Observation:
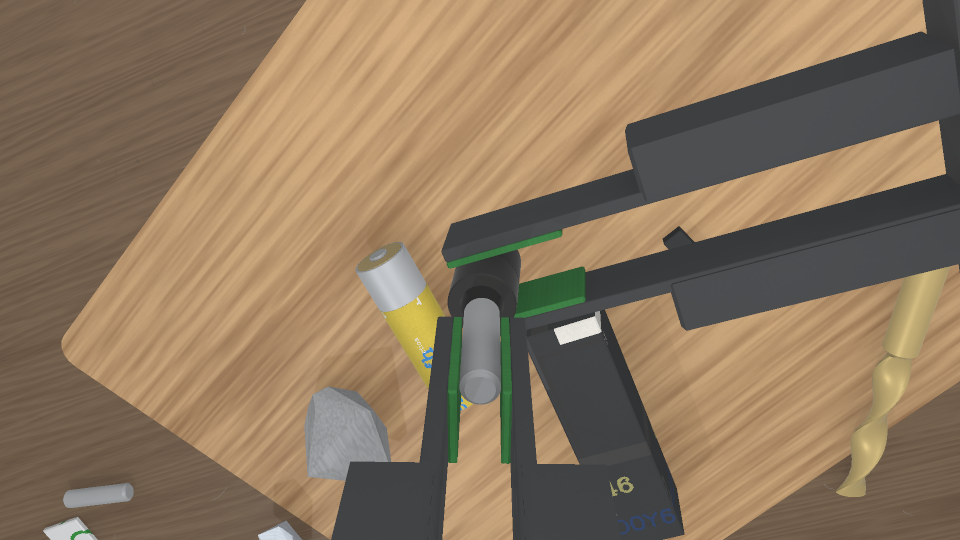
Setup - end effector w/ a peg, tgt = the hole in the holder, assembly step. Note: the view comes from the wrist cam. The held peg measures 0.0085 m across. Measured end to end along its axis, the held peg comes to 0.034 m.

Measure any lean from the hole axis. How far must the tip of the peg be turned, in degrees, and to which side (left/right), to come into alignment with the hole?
4 degrees, right
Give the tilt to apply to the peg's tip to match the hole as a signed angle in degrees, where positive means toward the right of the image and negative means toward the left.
+4°
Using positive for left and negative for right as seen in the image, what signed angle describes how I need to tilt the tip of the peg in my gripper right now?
-4°
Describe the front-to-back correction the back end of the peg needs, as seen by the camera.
Leaning away from the camera
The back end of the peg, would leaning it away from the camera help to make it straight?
Yes
